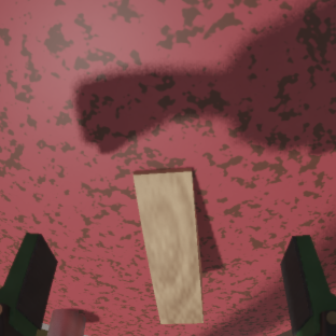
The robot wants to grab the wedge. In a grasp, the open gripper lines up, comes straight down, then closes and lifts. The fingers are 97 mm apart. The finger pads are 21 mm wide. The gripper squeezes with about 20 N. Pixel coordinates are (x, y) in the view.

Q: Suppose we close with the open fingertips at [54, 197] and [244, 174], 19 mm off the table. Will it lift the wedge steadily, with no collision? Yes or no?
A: No
